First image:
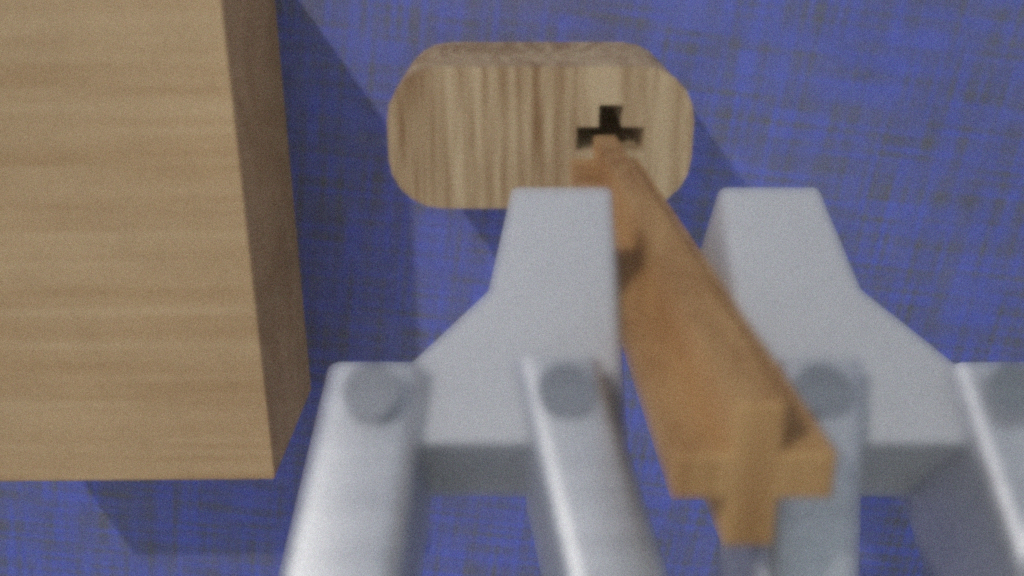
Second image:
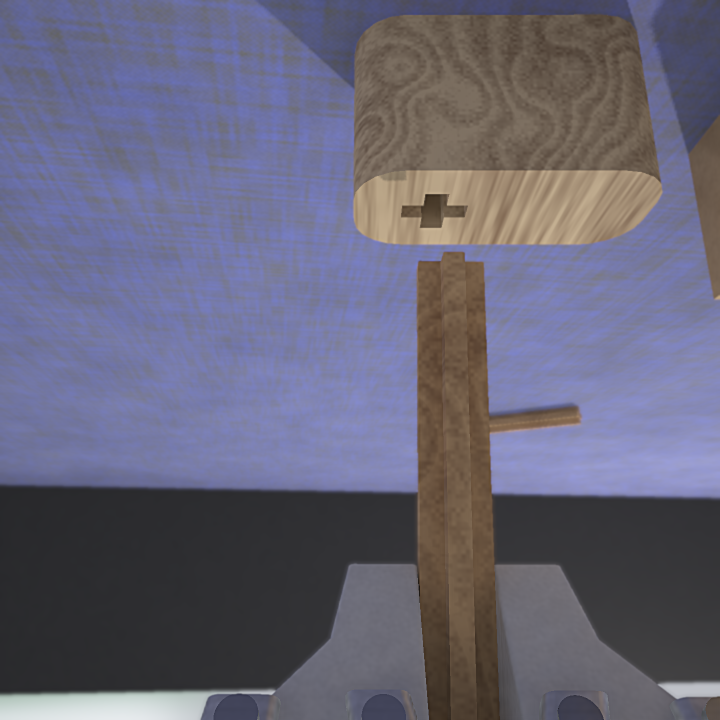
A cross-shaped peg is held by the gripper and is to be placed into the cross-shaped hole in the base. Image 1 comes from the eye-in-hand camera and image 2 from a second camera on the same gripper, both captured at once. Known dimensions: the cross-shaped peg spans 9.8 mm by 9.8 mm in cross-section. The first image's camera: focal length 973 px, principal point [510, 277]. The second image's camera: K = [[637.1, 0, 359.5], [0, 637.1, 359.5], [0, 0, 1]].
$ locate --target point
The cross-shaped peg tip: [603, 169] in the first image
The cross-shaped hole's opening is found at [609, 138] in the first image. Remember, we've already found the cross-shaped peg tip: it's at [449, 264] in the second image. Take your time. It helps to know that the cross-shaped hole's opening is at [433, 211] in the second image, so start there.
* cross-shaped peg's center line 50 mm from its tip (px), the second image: [456, 620]
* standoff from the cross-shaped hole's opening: 10.3 mm
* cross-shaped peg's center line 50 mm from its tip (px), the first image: [658, 280]
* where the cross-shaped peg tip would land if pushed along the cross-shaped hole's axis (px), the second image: [447, 204]
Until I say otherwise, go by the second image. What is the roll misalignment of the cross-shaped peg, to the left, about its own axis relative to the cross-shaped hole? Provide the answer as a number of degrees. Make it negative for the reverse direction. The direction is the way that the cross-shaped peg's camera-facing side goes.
0
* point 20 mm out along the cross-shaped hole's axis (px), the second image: [437, 329]
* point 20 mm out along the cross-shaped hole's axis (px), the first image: [623, 171]
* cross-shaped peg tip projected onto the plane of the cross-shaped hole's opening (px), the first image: [597, 152]
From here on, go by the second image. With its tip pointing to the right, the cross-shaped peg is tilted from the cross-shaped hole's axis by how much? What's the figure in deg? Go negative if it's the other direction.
1
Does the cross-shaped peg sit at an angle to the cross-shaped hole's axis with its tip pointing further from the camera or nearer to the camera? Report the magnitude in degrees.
nearer, 2°
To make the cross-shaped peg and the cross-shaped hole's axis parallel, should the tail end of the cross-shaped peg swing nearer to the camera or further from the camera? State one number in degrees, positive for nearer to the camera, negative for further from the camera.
2
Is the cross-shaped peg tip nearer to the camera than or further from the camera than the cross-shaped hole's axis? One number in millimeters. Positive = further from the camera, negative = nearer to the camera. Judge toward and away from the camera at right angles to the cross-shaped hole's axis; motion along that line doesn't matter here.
-1.8
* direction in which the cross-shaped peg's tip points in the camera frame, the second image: [0.02, -0.96, 0.26]
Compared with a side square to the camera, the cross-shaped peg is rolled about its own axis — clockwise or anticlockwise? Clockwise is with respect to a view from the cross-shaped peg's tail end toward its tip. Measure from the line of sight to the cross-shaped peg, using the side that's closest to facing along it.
clockwise
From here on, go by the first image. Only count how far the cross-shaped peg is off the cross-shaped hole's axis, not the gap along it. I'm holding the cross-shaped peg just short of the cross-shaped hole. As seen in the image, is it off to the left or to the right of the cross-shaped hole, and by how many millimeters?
To the left, 1.9 mm
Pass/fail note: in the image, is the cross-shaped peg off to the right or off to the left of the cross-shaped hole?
Off to the left
